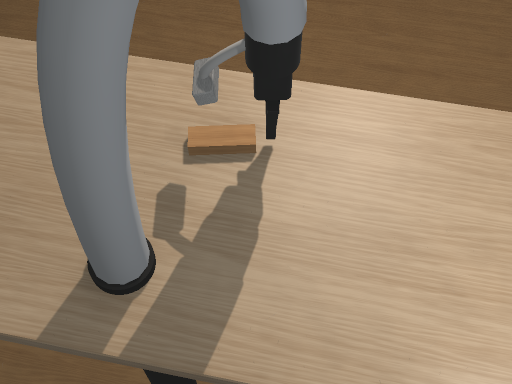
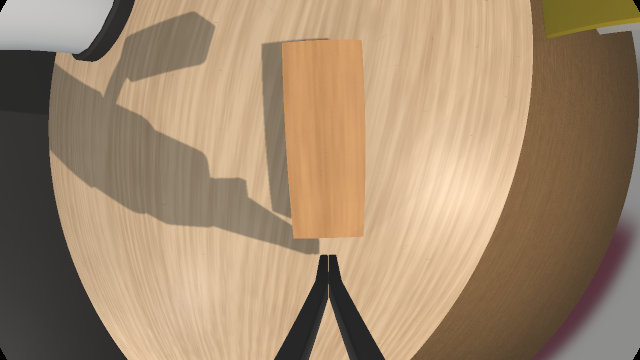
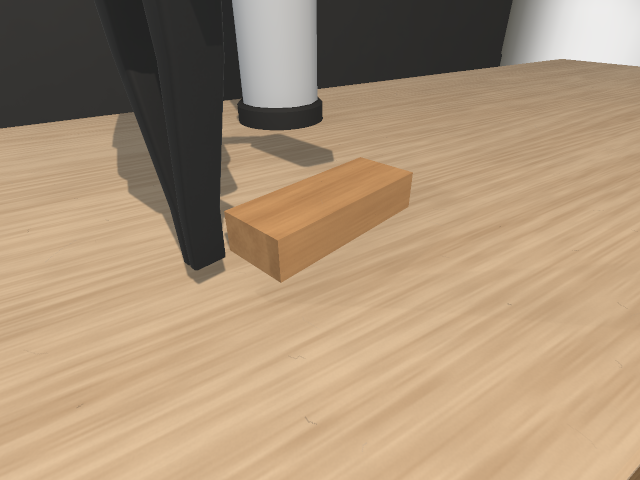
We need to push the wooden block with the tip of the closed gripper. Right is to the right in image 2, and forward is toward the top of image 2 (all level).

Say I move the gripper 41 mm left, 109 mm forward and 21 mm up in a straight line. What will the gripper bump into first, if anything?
The wooden block
